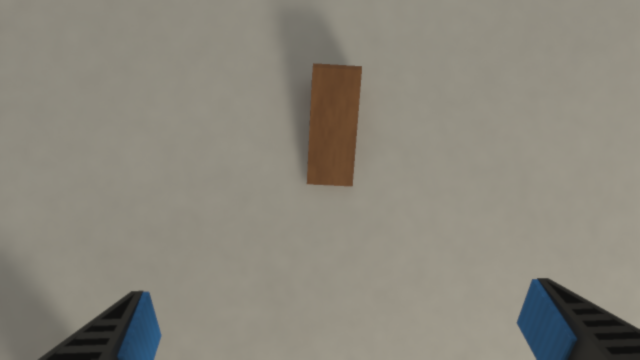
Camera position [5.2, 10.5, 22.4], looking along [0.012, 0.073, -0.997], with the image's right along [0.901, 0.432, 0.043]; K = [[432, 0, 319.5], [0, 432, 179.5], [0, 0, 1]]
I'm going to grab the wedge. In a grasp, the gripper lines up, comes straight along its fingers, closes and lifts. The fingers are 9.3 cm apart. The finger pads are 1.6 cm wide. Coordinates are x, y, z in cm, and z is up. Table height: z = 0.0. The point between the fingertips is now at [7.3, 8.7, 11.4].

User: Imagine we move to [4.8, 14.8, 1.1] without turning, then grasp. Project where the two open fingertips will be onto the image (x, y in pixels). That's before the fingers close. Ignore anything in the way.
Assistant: [236, 127] and [422, 125]

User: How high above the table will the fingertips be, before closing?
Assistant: 1.1 cm

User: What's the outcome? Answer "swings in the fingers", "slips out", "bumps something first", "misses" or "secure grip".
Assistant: secure grip
